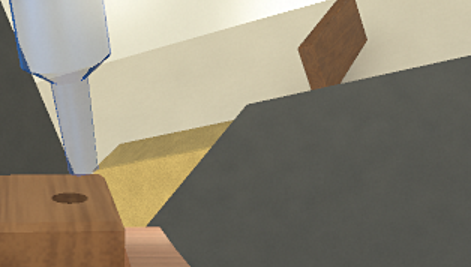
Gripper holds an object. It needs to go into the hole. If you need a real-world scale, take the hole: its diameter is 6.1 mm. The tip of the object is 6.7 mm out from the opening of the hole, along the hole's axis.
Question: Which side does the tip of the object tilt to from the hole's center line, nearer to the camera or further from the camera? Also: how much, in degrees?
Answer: 7 degrees further
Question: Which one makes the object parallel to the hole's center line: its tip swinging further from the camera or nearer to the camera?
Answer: nearer
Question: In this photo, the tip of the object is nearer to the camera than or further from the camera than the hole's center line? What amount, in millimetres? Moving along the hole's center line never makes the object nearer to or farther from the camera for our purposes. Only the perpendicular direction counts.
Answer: 6.6 mm nearer
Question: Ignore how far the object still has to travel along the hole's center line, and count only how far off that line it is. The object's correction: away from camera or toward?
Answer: Away from the camera.
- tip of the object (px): (83, 169)
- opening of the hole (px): (69, 198)
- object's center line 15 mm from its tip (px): (69, 79)
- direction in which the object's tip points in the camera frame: [0.16, 0.92, 0.36]
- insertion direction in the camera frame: [0.00, 0.97, 0.25]
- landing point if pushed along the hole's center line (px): (83, 210)
